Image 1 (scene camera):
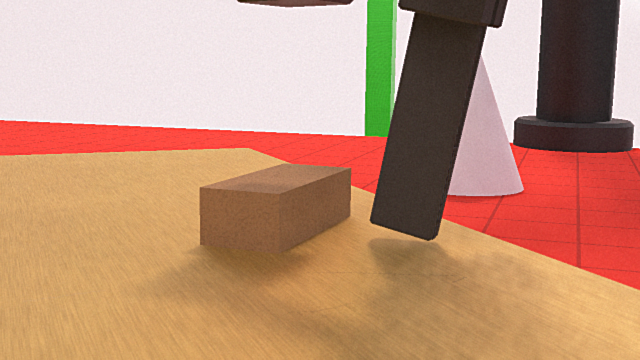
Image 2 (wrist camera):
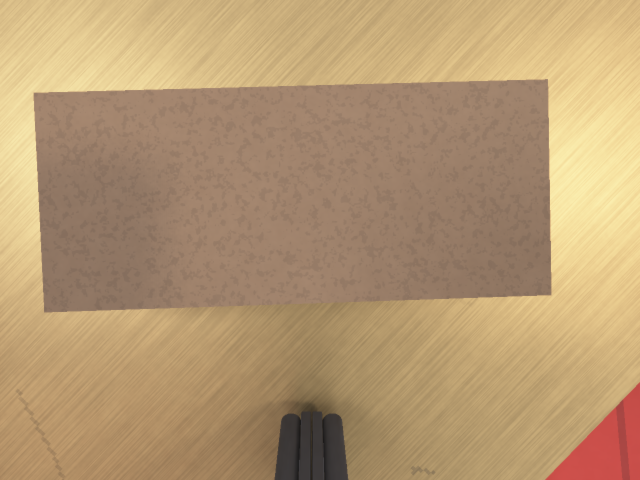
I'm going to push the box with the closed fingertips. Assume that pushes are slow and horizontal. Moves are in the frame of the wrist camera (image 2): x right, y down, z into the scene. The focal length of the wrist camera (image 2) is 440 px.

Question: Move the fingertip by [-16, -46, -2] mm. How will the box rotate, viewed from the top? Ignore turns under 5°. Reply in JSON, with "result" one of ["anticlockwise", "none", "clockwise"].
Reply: {"result": "clockwise"}

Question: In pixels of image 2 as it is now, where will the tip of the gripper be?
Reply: [220, 210]

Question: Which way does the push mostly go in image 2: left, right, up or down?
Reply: up

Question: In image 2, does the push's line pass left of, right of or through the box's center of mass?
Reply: Left of it

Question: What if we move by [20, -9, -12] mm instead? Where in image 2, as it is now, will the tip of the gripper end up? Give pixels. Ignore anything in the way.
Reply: [438, 453]
